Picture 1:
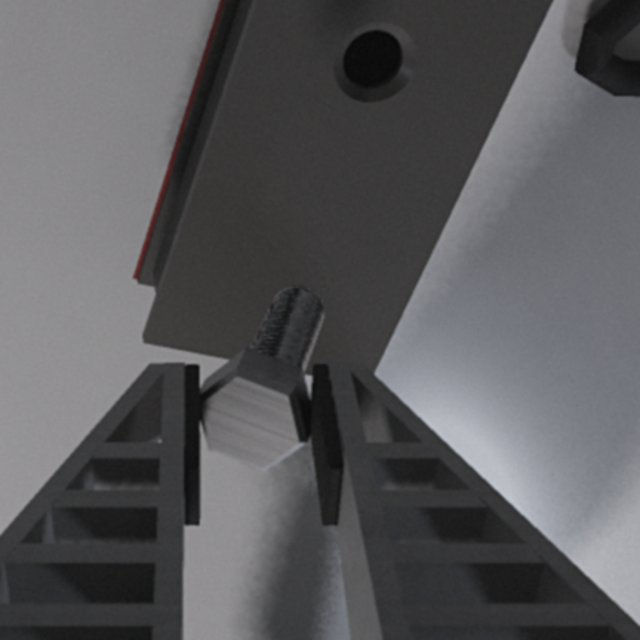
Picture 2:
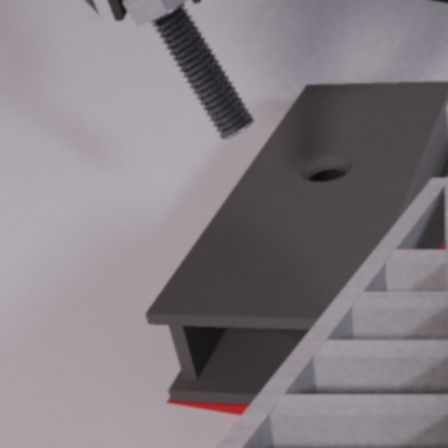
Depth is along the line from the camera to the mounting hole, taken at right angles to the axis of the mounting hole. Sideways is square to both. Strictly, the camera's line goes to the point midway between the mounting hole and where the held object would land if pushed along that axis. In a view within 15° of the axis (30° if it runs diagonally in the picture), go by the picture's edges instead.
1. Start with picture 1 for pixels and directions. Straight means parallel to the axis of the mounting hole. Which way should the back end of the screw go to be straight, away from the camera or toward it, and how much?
Away from the camera, 17 degrees.

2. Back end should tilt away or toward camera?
away

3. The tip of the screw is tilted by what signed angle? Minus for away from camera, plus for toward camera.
-17°

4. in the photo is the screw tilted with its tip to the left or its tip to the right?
right

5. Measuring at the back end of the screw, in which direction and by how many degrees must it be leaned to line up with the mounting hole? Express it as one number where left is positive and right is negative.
-14°

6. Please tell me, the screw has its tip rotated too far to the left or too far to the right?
Too far to the right.

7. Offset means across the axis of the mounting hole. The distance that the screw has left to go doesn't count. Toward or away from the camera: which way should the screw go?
Toward the camera

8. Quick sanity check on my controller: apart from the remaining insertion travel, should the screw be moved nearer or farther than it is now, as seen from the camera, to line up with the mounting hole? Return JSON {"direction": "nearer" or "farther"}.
{"direction": "nearer"}

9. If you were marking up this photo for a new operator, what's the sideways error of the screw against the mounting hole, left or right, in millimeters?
Left, 24.3 mm

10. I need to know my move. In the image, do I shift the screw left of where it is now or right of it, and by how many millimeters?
Right of it, 24.3 mm
